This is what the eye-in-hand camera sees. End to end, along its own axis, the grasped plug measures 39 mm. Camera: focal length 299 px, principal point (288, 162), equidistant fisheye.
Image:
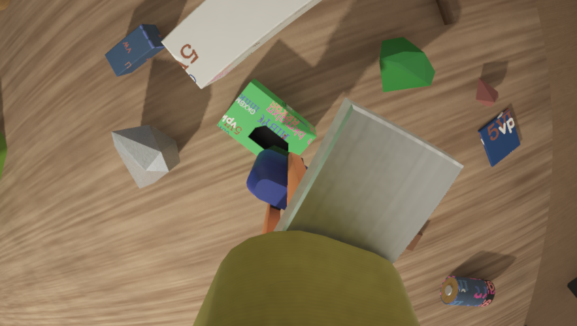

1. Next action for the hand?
Tilt the grasped plug's tail end 2° right, pivoting on its tip. Roll it 15° clockwise, as seen from its tail end. Move the grasped plug 8 mm left and 5 mm towards the camera. Then push it straight in.
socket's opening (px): (270, 142)
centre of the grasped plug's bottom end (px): (283, 160)
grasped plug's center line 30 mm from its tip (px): (279, 186)
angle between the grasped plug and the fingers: 4°
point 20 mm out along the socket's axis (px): (267, 155)
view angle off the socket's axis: 19°
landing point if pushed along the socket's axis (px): (284, 151)
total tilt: 3°
